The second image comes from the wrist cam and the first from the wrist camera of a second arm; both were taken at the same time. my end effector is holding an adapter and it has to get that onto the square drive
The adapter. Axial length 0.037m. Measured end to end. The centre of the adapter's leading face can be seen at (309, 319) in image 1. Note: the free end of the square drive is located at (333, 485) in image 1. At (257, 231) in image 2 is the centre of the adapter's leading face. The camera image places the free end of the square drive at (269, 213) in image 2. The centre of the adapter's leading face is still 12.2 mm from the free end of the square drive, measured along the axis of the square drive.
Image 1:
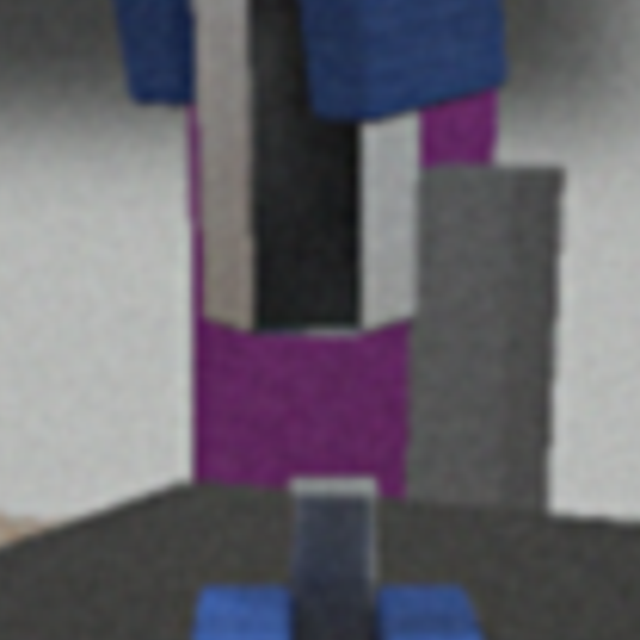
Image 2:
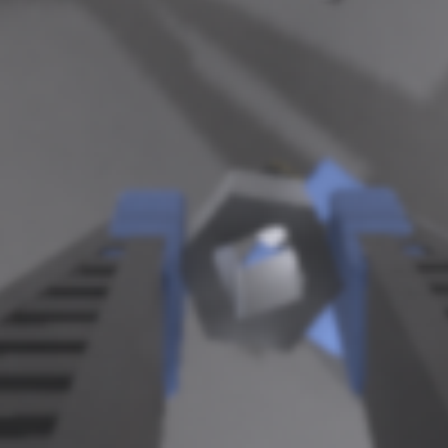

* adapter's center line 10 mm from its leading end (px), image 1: (308, 177)
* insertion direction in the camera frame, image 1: [0.00, 0.95, 0.30]
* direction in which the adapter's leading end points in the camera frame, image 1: [0.01, 0.94, 0.35]
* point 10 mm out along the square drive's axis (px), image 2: (267, 217)
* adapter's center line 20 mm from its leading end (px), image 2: (258, 251)
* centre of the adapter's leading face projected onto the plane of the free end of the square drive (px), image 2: (259, 225)
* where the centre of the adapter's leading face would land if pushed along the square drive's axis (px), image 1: (308, 485)
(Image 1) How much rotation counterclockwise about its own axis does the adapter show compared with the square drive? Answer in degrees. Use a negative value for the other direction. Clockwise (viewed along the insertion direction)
-31
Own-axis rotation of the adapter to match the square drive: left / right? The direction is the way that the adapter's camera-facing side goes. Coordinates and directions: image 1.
right
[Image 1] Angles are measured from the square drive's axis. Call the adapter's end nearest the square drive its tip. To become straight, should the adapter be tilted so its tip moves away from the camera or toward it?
It should be tilted so its tip moves toward the camera.
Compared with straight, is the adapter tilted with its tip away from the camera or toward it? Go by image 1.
It's tilted with its tip away from the camera.
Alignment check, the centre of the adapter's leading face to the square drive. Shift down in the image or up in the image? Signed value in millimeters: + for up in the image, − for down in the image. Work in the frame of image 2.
1
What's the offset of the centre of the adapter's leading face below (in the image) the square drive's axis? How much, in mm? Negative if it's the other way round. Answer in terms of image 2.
1
